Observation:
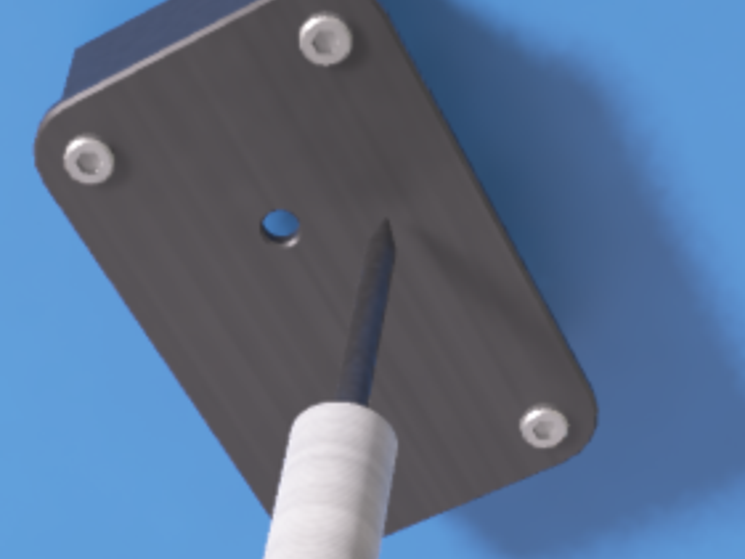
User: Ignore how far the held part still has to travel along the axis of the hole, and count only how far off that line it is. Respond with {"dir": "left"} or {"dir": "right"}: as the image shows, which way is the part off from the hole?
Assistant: {"dir": "right"}

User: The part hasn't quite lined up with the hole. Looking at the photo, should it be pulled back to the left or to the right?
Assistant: It should be pulled back to the left.

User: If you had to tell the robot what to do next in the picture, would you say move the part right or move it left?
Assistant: I'd say move it left.

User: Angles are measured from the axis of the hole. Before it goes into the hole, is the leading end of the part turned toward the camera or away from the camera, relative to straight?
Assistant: toward

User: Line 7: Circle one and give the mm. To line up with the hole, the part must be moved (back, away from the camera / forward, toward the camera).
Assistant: Back, away from the camera, 2.3 mm

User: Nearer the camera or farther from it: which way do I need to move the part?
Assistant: Farther from it.

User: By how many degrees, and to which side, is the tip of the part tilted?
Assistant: 6° to the right

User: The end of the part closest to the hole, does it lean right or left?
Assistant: It leans right.

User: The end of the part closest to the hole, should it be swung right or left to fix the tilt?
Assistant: It should be swung left.
